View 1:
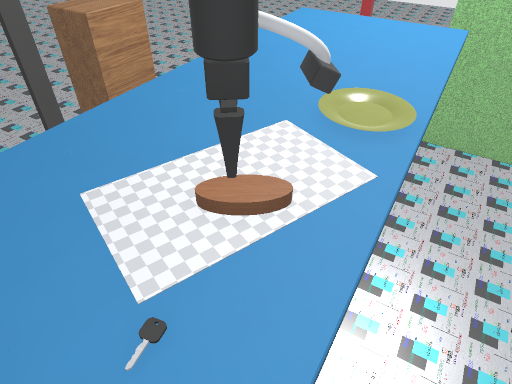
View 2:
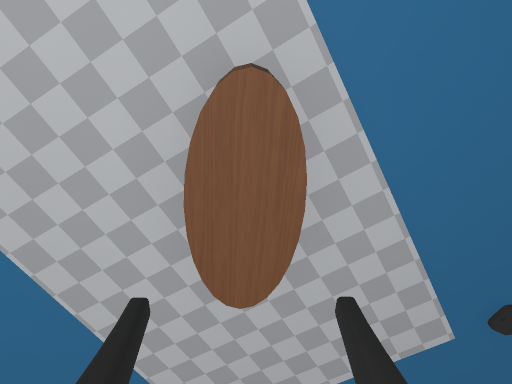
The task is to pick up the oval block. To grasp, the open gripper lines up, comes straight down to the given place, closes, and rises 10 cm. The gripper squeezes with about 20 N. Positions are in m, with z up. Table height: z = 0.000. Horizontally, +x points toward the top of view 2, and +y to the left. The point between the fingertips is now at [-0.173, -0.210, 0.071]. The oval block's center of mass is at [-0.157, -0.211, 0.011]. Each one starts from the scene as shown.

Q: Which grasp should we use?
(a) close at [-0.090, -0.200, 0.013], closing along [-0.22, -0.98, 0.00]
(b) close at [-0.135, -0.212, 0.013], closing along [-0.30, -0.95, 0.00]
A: (b)

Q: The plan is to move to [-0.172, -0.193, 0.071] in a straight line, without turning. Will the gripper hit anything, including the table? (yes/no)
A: no

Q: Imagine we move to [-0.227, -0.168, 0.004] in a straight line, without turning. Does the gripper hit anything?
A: Yes.

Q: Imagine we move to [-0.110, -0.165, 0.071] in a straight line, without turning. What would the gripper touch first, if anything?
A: Nothing

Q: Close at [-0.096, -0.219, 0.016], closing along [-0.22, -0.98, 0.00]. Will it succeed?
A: No

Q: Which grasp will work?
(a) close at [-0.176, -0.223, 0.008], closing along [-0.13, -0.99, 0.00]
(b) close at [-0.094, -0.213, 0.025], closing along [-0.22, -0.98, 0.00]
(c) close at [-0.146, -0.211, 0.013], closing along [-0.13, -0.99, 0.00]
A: (c)

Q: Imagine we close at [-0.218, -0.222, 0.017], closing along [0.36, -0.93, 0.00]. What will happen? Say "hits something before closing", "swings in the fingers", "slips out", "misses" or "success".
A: slips out

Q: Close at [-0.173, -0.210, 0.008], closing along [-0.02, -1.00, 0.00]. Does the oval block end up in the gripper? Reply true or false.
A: true

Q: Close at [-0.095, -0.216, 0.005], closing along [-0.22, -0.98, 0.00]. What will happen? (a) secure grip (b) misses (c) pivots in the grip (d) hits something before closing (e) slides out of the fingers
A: e

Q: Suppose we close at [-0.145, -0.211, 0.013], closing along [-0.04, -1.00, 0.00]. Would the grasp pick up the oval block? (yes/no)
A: yes
